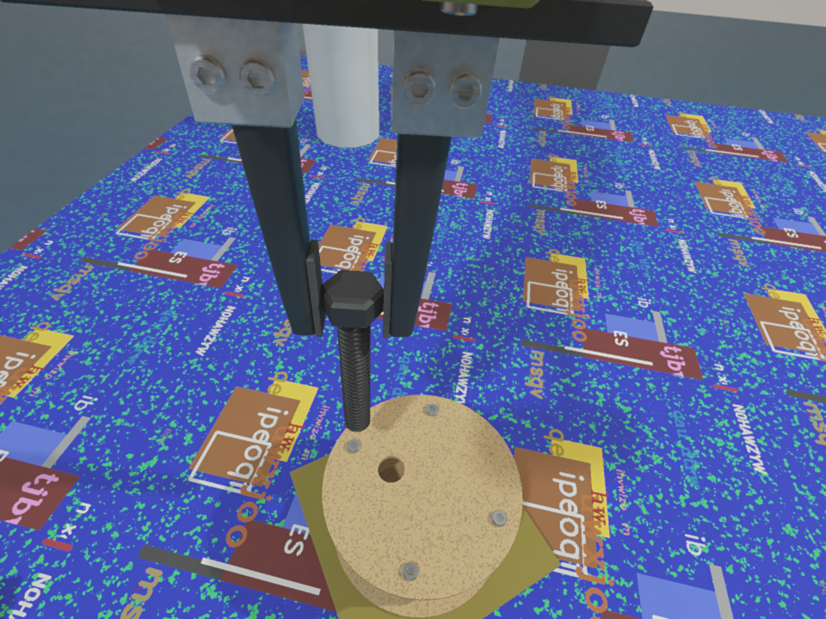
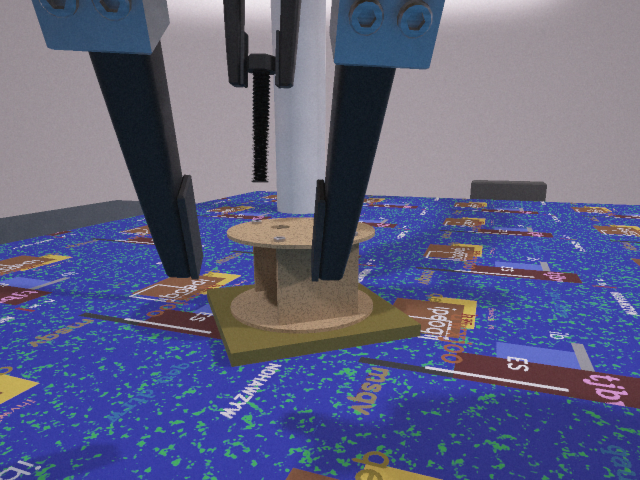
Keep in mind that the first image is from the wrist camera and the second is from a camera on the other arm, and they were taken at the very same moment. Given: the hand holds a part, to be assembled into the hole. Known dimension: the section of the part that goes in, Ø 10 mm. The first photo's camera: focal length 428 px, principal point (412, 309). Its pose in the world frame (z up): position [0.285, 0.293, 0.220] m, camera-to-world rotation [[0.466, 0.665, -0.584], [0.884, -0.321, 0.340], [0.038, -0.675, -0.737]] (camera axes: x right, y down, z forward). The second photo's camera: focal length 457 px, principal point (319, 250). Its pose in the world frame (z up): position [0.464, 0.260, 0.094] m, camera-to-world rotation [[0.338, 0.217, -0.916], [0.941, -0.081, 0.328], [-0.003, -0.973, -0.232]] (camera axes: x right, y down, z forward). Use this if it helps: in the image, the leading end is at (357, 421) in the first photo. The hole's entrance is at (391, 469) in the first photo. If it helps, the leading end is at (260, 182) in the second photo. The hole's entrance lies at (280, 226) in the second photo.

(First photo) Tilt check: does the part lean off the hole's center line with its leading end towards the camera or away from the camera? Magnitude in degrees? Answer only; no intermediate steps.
4° towards

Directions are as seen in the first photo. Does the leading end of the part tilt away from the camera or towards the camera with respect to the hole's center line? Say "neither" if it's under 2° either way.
towards

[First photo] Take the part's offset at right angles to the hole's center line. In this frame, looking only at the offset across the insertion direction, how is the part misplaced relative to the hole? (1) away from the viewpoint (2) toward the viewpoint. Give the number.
1

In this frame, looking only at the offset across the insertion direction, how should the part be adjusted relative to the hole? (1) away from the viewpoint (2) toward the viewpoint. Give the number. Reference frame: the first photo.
2

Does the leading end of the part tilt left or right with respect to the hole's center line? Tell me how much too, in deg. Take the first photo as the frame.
2° left

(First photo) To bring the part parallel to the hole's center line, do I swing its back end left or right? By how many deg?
2° left

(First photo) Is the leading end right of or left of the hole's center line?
left

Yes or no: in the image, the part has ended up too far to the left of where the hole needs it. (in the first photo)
Yes
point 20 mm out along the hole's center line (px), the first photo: (391, 447)
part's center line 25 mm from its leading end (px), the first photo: (355, 380)
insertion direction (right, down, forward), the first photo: [-0.04, 0.67, 0.74]
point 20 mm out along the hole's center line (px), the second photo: (279, 190)
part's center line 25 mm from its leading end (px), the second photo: (260, 136)
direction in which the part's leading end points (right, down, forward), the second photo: [-0.04, 0.98, 0.17]
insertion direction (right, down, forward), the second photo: [0.00, 0.97, 0.23]
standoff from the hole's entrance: 23.6 mm
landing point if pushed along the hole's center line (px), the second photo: (261, 223)
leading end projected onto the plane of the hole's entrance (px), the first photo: (360, 448)
